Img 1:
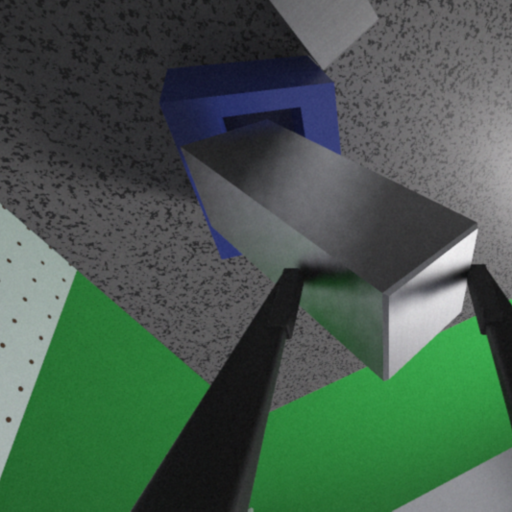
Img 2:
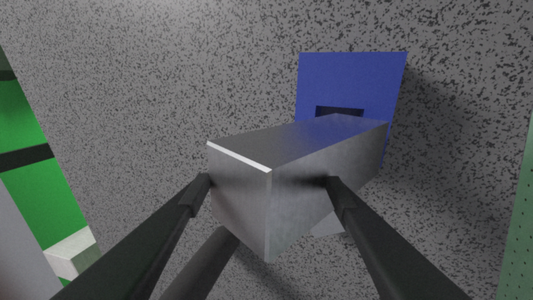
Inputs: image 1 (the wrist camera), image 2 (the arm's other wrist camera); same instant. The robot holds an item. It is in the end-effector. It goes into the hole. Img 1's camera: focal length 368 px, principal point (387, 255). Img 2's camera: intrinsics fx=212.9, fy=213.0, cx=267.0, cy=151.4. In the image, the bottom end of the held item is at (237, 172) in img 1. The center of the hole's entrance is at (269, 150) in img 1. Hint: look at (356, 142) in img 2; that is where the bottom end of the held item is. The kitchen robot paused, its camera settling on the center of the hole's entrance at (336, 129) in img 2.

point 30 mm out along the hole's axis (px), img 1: (277, 174)
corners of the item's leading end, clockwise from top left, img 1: (182, 147), (264, 121), (279, 192), (211, 222)
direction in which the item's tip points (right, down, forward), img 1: [-0.72, -0.46, 0.52]
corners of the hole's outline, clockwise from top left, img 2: (315, 105), (364, 109), (356, 153), (311, 147)
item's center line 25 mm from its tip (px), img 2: (341, 149)
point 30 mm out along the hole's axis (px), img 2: (333, 138)
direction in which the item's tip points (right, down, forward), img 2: [0.71, -0.23, 0.67]
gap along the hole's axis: 25.0 mm
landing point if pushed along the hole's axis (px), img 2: (356, 134)
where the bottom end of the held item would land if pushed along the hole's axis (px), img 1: (234, 151)

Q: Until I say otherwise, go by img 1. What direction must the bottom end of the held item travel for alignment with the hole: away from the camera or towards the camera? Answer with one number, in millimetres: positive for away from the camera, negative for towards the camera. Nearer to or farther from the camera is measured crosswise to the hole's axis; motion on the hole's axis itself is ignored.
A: 2.2

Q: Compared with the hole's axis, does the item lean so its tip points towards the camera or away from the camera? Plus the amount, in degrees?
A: 1° towards

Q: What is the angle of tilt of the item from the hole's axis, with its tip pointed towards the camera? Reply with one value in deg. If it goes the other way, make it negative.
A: 1

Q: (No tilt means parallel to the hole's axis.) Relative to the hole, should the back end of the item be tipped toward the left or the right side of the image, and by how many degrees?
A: Toward the left side, 24 degrees

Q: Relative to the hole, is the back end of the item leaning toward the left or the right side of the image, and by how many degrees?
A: Toward the right side, 24 degrees

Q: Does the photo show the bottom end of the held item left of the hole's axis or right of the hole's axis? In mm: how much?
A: 17.9 mm left

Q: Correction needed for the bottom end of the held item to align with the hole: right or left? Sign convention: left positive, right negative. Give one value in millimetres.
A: -17.9

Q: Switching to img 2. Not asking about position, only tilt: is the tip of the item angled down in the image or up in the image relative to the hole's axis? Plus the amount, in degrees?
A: 1° down
